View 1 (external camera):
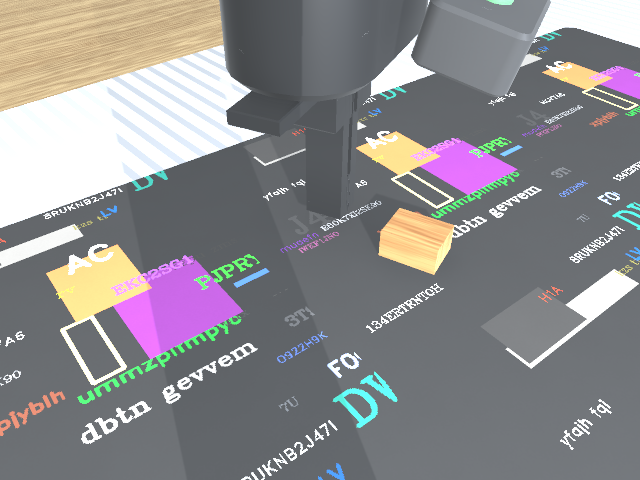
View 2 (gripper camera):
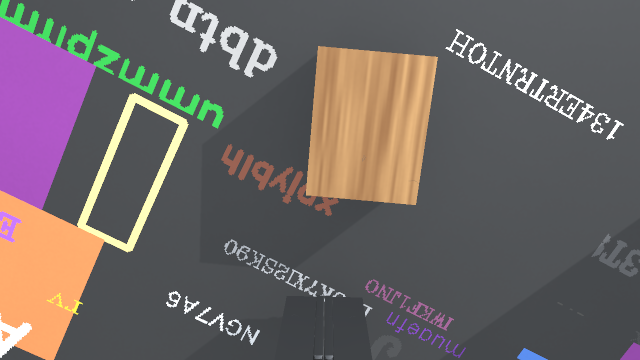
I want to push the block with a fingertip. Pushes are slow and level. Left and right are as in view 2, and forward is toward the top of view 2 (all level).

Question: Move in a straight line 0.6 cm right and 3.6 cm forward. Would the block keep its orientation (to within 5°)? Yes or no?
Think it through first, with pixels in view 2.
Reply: The push goes from (323, 330) to (355, 175).
In view 2, it goes mostly up.
The center of mass is at (365, 125).
The push's line passes through the center of mass.
Pushing up, through the center of mass, slides it with almost no turn.
Answer: Yes
